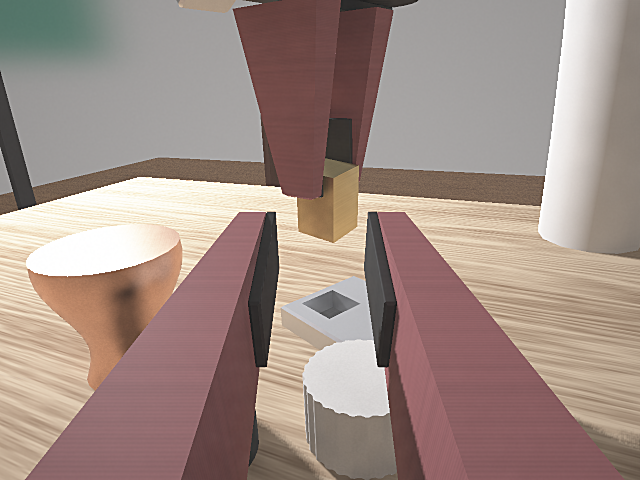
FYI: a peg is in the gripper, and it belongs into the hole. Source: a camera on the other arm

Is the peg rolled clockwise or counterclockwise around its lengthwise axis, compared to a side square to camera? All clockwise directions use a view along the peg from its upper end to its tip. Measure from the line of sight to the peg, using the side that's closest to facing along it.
Clockwise

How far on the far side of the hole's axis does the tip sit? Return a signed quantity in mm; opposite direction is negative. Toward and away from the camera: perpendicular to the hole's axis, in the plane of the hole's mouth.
0.0

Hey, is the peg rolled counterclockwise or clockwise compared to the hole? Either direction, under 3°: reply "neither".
Counterclockwise

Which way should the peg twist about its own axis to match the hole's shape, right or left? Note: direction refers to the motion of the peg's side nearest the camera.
Left

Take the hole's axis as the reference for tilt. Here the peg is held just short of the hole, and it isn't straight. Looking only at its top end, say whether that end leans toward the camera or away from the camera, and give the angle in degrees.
Toward the camera, 8°

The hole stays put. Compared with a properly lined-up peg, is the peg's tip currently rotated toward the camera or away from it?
The tip is rotated 8° away from the camera.

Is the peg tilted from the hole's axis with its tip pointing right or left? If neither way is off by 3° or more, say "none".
none
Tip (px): (328, 229)
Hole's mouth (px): (330, 303)
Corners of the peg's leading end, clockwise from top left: (298, 231), (323, 216), (357, 226), (333, 243)
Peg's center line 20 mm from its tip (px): (327, 193)
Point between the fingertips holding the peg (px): (323, 189)
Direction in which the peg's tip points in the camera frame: [0.02, 0.88, 0.47]
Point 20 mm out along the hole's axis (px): (330, 270)
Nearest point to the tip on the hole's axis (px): (328, 229)
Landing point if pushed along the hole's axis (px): (330, 303)
